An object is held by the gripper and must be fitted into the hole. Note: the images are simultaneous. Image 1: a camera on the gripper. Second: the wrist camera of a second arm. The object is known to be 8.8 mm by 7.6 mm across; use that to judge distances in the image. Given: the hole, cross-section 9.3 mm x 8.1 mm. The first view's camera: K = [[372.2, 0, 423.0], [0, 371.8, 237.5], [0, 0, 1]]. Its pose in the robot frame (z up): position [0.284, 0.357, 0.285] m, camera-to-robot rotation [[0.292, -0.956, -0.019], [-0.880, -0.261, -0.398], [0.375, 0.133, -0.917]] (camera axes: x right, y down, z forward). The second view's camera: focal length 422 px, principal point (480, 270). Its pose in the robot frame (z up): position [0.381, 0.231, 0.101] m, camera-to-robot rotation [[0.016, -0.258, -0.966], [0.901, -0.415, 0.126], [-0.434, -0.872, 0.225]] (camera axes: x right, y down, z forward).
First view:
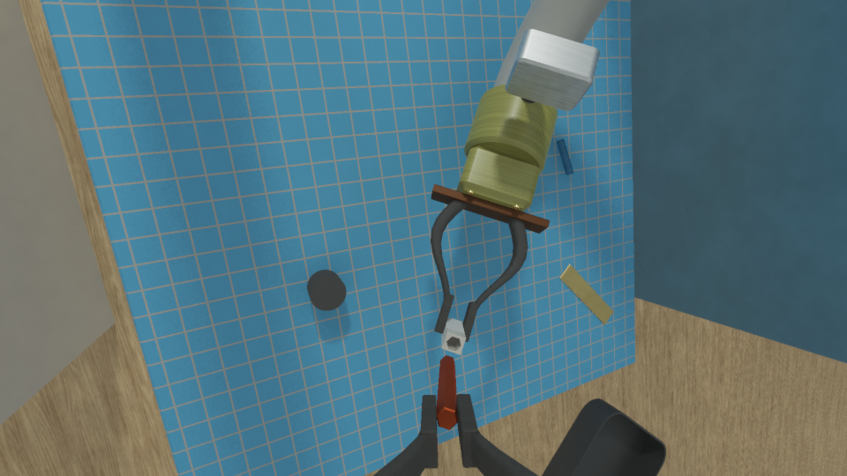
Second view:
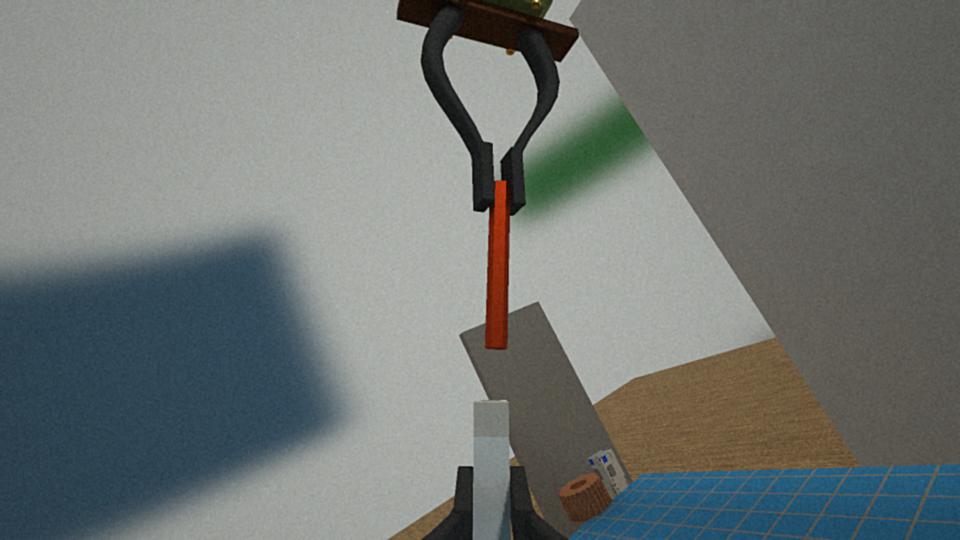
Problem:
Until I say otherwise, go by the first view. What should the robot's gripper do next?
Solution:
Move the object 4.6 mm right and 4.7 mm toward the camera. Then slide it straight in.

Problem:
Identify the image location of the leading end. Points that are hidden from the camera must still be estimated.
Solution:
(447, 362)

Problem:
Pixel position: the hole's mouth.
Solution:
(453, 343)

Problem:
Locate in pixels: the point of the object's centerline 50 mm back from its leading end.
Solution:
(447, 398)

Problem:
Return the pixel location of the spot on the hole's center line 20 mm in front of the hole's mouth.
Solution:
(455, 354)

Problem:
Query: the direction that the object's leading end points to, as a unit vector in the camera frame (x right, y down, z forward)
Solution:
[0.07, 0.03, 1.00]

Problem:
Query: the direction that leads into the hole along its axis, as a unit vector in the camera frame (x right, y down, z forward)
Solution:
[0.04, -0.01, 1.00]

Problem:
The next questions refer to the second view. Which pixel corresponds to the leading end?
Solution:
(496, 349)

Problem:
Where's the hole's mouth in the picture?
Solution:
(490, 400)

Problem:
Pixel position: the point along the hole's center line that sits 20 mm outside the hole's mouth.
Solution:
(490, 344)

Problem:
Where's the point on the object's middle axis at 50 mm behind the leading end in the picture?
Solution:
(499, 226)

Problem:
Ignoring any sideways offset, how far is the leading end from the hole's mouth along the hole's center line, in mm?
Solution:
18.6 mm

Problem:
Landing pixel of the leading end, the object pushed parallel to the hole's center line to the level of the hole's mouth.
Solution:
(496, 399)

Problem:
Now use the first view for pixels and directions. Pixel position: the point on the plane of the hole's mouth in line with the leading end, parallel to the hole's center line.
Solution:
(447, 352)
